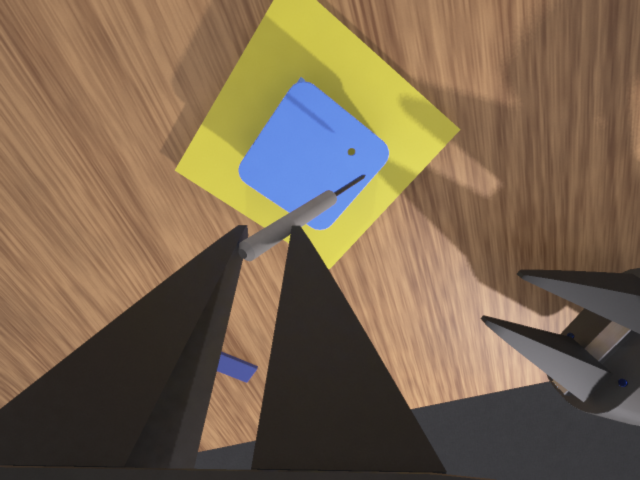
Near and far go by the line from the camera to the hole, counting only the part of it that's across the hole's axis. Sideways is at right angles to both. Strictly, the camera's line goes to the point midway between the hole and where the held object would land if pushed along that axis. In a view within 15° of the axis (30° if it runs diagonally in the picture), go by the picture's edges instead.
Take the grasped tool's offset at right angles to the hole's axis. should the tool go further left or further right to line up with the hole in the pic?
further left
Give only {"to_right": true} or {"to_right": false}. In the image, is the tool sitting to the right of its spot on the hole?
{"to_right": true}
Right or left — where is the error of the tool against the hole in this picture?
Right
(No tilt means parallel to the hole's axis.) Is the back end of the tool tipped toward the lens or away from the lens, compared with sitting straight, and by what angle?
Toward the lens, 14°
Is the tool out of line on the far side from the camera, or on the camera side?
On the far side from the camera, 10 mm.
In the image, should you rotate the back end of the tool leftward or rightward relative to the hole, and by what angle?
Rightward, 28°
